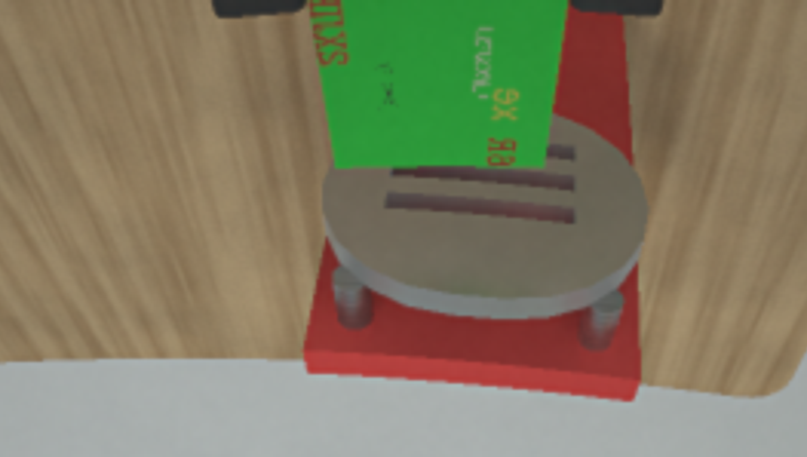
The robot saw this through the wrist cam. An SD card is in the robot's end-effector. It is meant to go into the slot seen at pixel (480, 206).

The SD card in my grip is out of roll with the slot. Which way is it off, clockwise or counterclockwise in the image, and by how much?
Counterclockwise, by 5°.
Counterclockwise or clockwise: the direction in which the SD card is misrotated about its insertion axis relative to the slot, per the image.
counterclockwise
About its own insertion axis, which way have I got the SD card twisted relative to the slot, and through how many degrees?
Counterclockwise, through 5 degrees.
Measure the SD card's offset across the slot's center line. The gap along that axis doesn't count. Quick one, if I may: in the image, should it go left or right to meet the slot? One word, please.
right
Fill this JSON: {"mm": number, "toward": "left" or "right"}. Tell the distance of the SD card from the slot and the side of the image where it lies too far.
{"mm": 5.3, "toward": "left"}
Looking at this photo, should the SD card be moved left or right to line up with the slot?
It should be moved right.
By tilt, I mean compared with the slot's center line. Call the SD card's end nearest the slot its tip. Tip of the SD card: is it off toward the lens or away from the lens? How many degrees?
Away from the lens, 9°
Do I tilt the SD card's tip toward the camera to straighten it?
Yes.
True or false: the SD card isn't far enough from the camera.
True
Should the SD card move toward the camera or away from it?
away
